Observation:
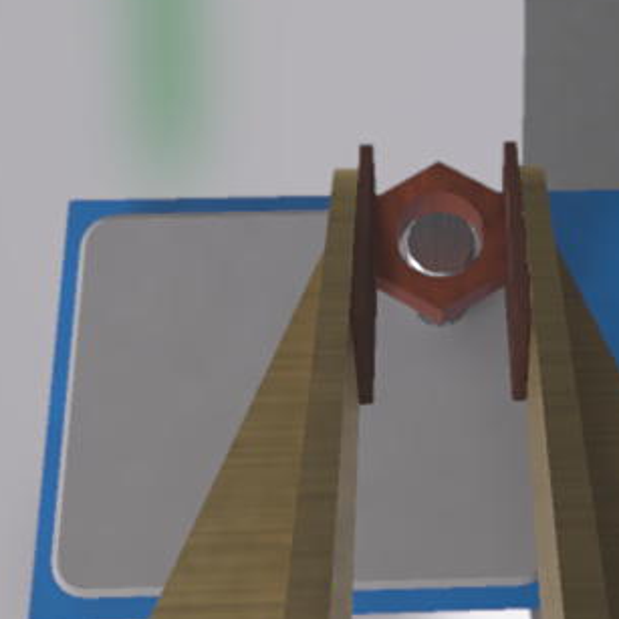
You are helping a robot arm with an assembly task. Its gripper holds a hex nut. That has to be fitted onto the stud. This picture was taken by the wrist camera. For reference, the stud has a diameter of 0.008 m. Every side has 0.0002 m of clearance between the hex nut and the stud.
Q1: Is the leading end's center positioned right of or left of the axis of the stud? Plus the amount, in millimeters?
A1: 0 mm
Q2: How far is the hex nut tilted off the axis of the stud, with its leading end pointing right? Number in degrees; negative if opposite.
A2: 0
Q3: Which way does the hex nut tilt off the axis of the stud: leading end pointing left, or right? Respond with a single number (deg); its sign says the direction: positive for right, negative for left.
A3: 0
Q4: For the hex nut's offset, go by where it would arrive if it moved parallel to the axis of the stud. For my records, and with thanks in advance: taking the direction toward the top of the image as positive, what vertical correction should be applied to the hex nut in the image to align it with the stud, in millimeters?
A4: +4 mm
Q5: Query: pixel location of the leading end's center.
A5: [440, 251]
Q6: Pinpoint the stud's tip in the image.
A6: [439, 241]
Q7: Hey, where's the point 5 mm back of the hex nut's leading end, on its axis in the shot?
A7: [440, 238]
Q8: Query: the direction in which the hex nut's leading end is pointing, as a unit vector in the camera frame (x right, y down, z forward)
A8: [-0.02, 0.37, 0.93]
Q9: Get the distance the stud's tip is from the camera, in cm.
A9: 13.8 cm
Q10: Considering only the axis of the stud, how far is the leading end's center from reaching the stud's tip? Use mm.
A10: 12 mm
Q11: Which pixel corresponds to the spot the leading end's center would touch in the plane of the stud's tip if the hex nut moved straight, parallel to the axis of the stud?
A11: [440, 279]
